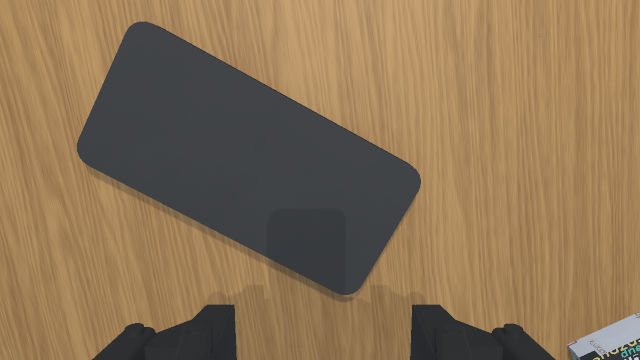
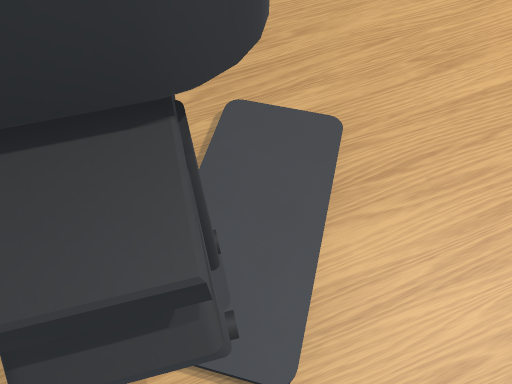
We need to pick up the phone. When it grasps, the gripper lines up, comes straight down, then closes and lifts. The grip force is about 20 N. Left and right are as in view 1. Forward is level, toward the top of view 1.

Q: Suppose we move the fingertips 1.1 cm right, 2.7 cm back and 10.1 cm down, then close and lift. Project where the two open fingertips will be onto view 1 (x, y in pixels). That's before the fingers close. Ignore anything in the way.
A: [296, 279] and [394, 279]

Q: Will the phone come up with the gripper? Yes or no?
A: No
